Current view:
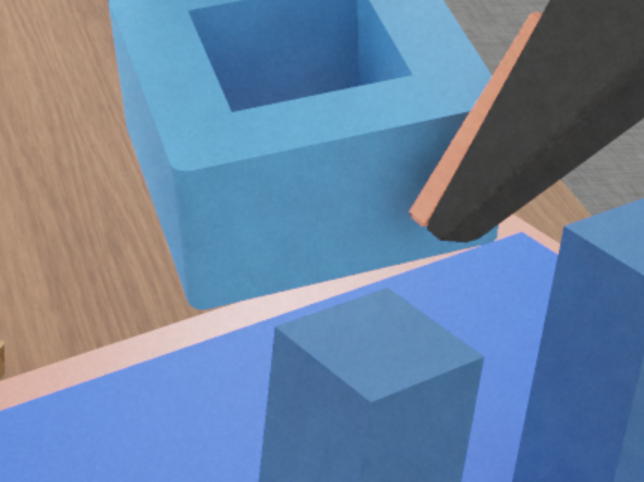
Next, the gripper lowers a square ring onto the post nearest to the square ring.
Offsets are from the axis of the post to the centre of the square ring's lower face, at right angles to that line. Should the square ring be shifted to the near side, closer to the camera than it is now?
No

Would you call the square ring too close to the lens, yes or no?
Yes

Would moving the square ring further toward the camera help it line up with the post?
No

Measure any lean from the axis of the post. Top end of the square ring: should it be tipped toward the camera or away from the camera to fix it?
away

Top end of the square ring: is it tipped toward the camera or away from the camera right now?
toward

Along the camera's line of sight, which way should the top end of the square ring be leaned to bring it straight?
Away from the camera

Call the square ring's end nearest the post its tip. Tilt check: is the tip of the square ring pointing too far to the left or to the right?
right

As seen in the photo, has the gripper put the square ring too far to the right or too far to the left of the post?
It has put it too far to the left.

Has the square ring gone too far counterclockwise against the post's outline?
No

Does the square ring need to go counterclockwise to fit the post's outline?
Yes

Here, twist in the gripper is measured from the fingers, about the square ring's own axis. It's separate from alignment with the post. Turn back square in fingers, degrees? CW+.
-23°

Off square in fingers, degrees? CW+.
+23°

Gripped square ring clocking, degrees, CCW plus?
-23°
